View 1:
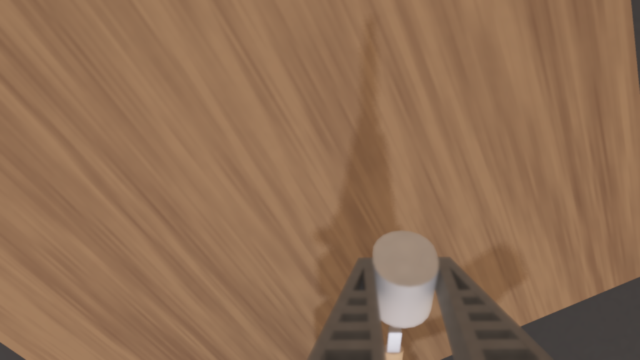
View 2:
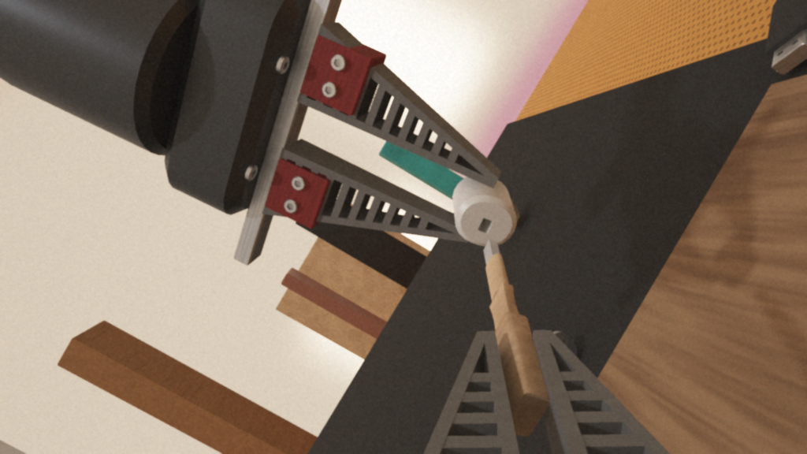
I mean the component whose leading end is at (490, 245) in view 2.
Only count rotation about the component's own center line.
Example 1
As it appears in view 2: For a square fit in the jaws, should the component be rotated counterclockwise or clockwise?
Counterclockwise
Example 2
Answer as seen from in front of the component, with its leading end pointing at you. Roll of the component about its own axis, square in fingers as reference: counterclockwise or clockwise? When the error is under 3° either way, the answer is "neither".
Counterclockwise
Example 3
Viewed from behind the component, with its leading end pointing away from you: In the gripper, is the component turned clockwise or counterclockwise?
Clockwise
